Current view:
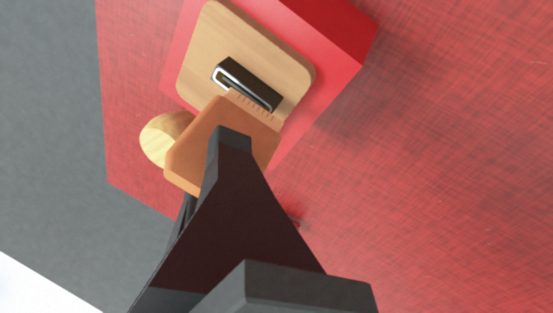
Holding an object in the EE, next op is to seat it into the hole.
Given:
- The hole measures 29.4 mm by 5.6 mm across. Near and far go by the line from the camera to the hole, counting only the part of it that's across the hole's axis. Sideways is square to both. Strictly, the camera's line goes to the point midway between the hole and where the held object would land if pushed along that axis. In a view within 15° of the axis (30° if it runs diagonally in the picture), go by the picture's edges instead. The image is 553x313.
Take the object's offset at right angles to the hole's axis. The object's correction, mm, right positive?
-8.9 mm
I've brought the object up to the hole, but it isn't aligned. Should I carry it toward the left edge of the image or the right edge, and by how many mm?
The left edge, 8.9 mm
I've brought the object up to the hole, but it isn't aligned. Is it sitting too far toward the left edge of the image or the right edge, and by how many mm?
The right edge, 8.9 mm
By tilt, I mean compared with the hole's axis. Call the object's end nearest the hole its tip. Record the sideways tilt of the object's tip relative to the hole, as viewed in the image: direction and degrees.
Left, 5°
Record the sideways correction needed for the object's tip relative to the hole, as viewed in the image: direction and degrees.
Right, 5°
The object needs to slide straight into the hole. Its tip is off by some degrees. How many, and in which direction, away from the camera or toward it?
7 degrees, toward the camera.
